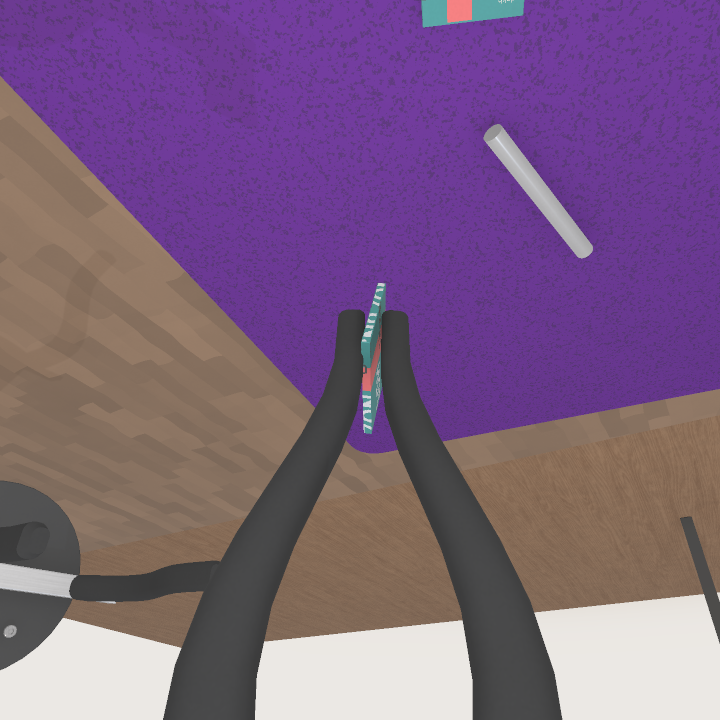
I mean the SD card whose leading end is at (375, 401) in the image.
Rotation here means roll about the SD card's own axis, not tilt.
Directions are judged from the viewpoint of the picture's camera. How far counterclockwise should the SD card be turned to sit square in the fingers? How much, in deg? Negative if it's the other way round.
9
